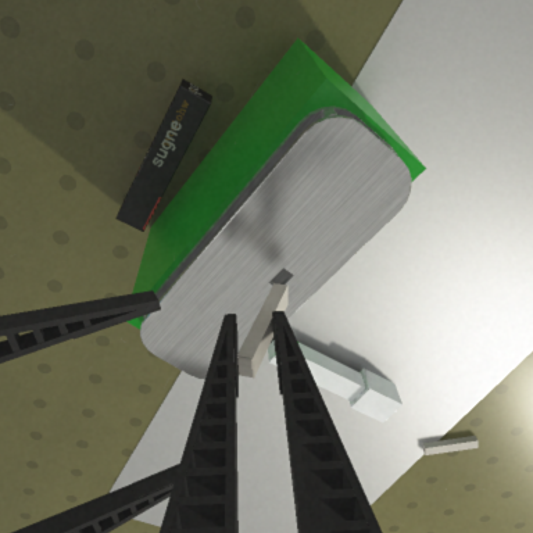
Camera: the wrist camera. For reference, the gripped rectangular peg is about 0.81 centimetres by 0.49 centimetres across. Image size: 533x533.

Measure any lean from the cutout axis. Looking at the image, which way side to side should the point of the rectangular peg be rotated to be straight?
Left
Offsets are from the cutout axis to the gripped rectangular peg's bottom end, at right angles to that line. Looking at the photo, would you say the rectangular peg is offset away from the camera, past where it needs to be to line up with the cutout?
No
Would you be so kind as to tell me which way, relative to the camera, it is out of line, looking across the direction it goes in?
Toward the camera
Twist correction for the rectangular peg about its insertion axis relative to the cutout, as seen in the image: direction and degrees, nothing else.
clockwise 42°
